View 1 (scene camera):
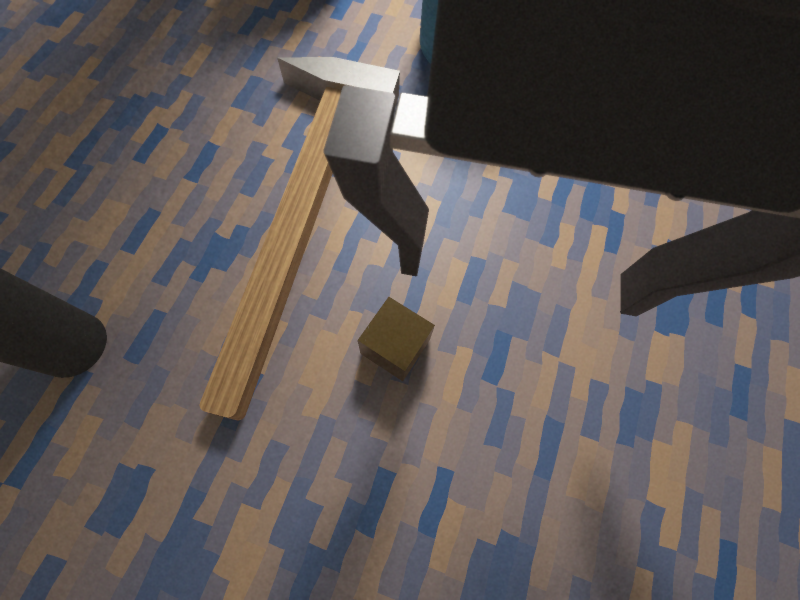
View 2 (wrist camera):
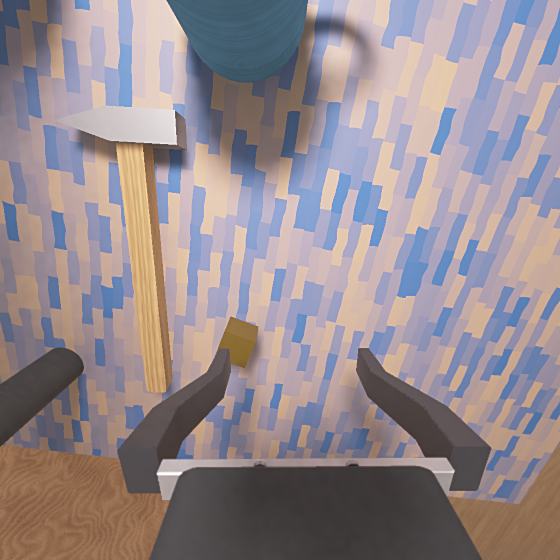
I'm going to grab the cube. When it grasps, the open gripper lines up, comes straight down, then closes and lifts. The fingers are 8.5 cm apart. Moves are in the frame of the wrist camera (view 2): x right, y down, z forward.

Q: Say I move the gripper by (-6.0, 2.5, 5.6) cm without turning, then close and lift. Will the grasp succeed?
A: No.
